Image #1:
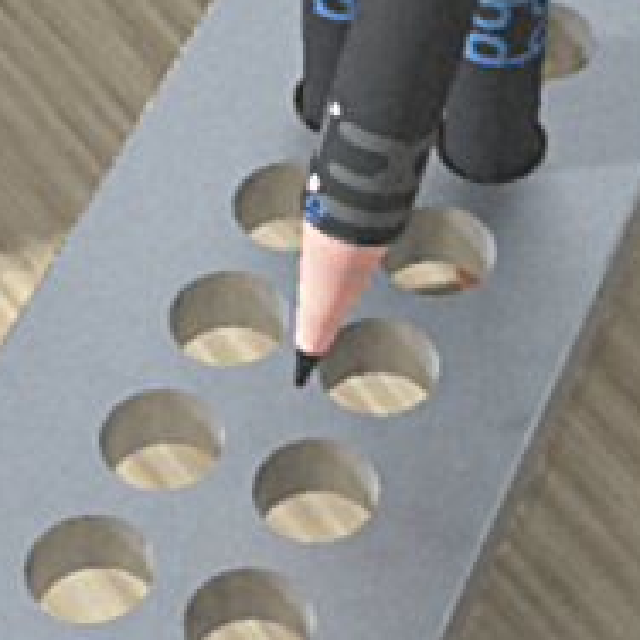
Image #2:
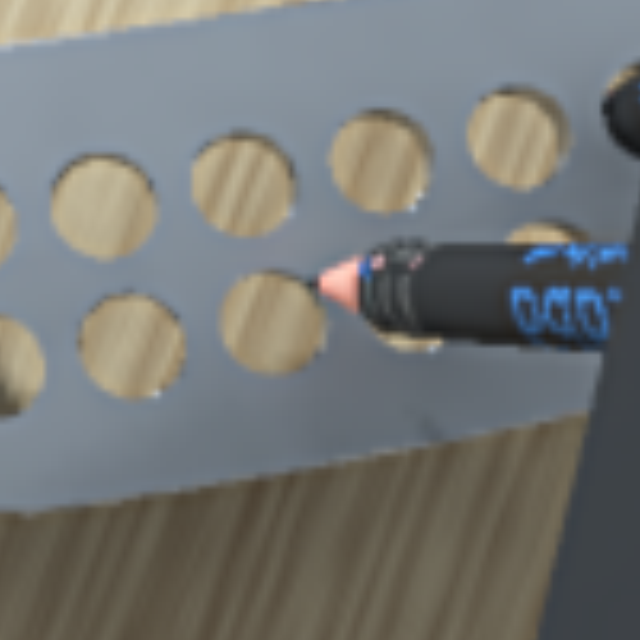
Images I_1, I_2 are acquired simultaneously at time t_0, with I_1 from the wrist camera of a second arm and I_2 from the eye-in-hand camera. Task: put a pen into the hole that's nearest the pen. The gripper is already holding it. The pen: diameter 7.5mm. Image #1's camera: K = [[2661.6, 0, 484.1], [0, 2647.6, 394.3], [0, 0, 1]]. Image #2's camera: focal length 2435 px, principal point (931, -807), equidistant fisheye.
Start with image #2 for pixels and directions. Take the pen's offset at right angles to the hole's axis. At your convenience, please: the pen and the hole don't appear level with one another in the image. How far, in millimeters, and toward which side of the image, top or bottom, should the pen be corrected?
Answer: Toward the bottom, 3.3 mm
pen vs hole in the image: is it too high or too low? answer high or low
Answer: high
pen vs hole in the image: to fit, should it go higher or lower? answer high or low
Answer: low
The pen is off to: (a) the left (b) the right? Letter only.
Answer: b
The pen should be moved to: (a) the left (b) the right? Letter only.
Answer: a
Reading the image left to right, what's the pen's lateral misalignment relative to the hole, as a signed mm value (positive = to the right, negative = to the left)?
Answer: +2.5 mm
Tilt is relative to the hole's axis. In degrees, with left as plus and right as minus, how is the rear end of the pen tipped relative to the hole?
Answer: -21°
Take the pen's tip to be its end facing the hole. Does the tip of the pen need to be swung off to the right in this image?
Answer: Yes.
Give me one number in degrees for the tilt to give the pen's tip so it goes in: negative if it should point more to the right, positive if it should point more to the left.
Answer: -21°
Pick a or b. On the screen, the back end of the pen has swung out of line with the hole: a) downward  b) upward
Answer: a
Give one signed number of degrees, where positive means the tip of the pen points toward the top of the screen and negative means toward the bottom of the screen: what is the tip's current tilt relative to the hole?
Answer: 3
